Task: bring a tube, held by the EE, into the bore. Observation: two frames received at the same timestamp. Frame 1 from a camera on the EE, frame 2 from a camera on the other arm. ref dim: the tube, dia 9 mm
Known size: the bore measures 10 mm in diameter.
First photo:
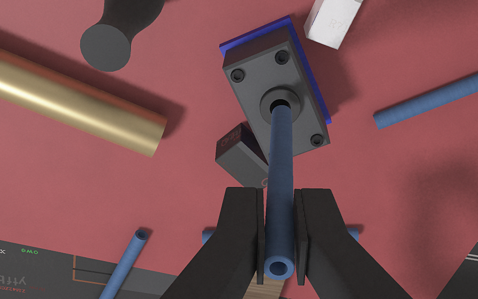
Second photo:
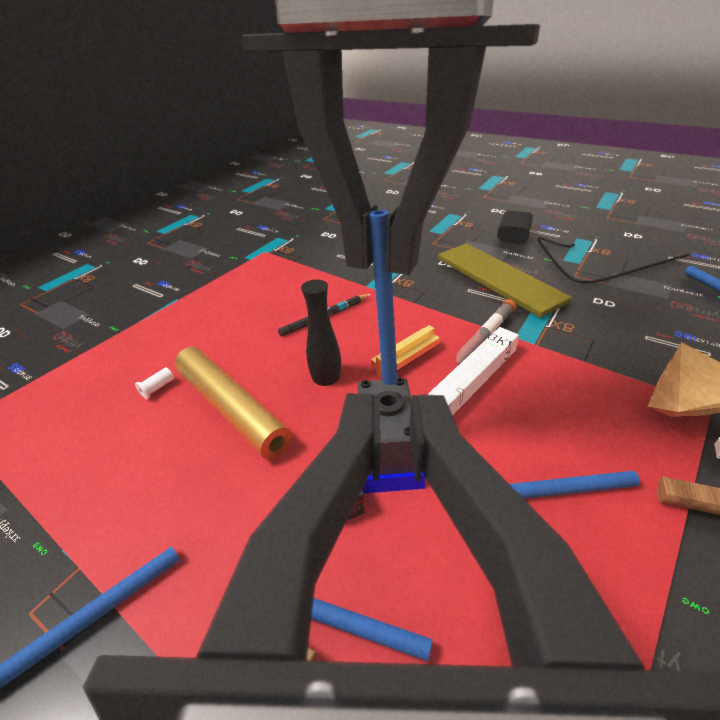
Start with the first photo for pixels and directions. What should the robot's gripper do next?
Shift the tube 0.6 mm left and 3.2 mm farther from the camera. Then guide it straight in.
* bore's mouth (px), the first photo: (280, 108)
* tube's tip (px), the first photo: (281, 114)
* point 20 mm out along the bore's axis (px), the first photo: (281, 127)
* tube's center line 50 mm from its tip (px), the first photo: (280, 173)
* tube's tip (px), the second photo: (390, 380)
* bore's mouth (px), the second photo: (388, 400)
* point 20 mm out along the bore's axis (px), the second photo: (387, 374)
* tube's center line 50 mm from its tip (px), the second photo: (385, 306)
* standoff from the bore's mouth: 13.0 mm
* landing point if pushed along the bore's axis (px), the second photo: (390, 397)
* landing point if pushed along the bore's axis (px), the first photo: (281, 102)
